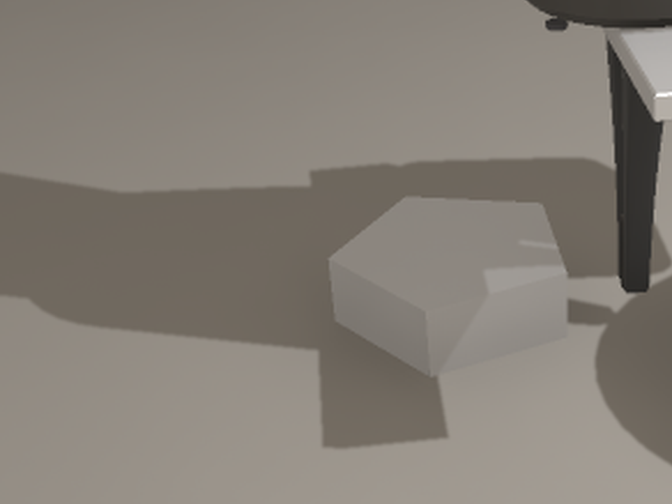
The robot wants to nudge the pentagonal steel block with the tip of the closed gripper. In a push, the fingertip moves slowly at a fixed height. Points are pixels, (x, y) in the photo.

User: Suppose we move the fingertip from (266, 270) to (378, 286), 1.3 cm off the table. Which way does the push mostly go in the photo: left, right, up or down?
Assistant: right

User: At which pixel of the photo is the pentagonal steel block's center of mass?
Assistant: (455, 277)

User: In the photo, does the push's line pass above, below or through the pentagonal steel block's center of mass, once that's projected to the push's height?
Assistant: Below it

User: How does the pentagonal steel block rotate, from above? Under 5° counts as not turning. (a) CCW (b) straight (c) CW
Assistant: a
